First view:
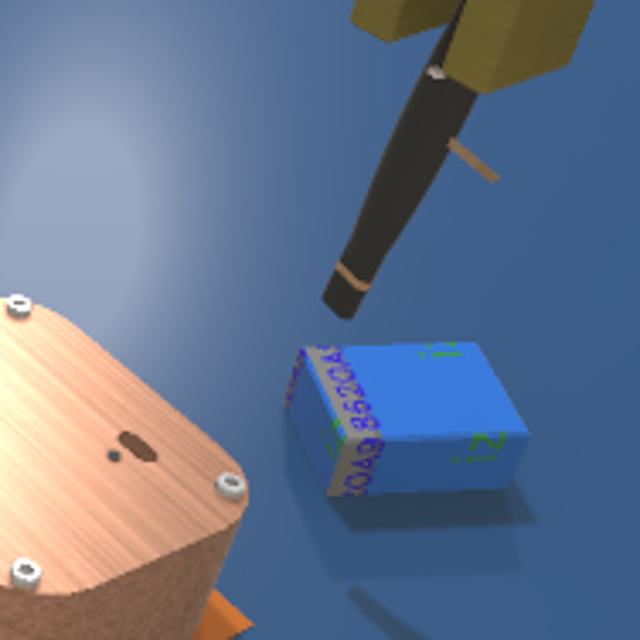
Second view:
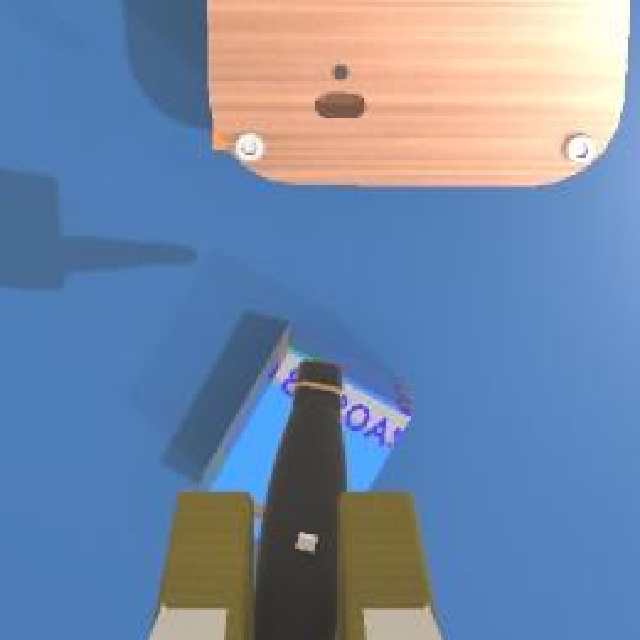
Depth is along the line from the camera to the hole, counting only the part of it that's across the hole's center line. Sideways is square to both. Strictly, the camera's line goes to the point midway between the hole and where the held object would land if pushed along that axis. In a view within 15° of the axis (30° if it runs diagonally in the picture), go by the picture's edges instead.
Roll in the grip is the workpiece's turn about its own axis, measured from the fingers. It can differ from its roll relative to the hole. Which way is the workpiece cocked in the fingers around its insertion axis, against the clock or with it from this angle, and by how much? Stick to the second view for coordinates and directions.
With the clock, 11°
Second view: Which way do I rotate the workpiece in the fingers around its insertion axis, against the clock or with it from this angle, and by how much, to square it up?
Against the clock, 11°
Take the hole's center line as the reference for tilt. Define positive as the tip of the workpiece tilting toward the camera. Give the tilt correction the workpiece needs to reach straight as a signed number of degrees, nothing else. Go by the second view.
-3
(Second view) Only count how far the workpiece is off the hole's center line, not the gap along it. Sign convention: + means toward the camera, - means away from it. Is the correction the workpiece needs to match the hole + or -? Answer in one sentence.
The correction is +.
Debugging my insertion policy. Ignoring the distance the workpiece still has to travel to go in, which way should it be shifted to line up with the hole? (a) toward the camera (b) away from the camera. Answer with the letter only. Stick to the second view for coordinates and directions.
a
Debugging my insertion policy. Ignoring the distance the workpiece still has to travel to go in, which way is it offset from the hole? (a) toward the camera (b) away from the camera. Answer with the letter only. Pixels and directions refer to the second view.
b
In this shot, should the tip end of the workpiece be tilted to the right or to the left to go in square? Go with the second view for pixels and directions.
It should be tilted to the left.
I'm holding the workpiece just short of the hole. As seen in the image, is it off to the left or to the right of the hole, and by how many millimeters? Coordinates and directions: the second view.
To the left, 3.1 mm
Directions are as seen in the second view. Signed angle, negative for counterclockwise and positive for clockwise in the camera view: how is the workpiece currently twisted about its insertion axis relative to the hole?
11°
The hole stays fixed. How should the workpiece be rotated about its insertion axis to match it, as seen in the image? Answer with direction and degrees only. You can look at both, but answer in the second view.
counterclockwise 11 degrees
